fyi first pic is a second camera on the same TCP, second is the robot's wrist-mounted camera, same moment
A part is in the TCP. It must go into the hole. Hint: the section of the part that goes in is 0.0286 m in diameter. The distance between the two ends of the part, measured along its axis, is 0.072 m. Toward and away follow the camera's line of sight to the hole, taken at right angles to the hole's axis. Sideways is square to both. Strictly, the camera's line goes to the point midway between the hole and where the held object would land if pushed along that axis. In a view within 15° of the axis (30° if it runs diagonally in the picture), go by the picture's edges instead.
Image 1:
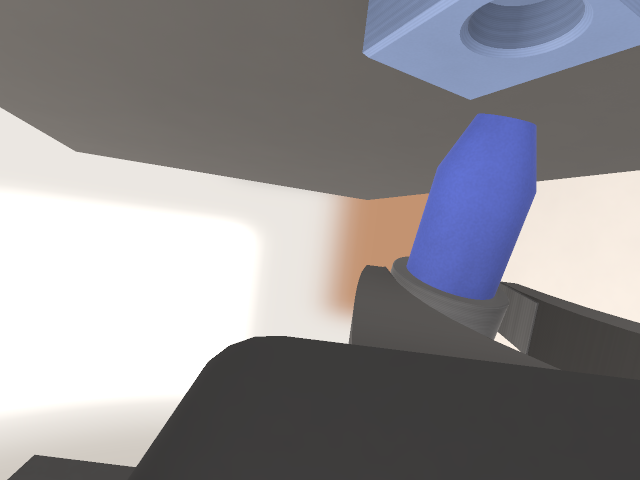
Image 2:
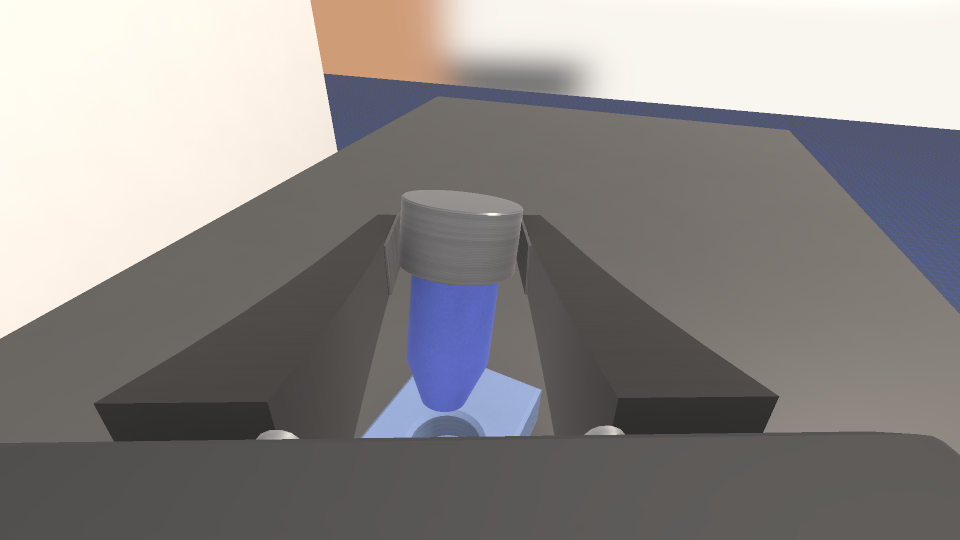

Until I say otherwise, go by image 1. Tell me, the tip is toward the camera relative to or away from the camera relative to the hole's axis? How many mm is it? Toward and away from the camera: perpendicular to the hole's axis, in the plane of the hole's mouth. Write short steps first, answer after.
Image 1: tip at (505, 120), hole at (521, 29)
Image 2: tip at (443, 397), hole at (444, 443)
Let g be the gap along the axis, d the offset away from image 1's camera, and s the offset to the right in image 1
s ≈ -1.0 mm
In image 1 it looks 22.8 mm out along the axis: 0.87 g + 0.49 d = 22.8
In image 2 it looks 15.4 mm out along the axis: 0.55 g + 0.79 d - 0.29 s = 15.4
Solving: g = 25.4 mm, d = 1.4 mm
Final answer: 1.4 mm away
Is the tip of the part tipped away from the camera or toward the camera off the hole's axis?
Toward
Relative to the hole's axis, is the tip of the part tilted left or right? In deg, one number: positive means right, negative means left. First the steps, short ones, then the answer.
Tip at (505, 120)
50 mm back along its center line: (450, 276)
If it were straight, that would be at (483, 291)
The difference has a component of 36.7 px left
At about 3.49 px/mm, that's 36.7 / 3.49 = 10.5 mm
Its back end leans asin(10.5 / 50) = 12° that way, so its tip points right
Final answer: 12
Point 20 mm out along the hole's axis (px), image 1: (512, 99)
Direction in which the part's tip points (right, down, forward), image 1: [0.22, -0.93, -0.29]
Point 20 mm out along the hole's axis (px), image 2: (443, 411)
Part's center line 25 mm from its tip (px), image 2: (449, 336)
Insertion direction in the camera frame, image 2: [-0.02, 0.82, 0.57]
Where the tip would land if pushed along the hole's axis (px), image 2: (445, 439)
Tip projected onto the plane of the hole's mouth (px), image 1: (517, 33)
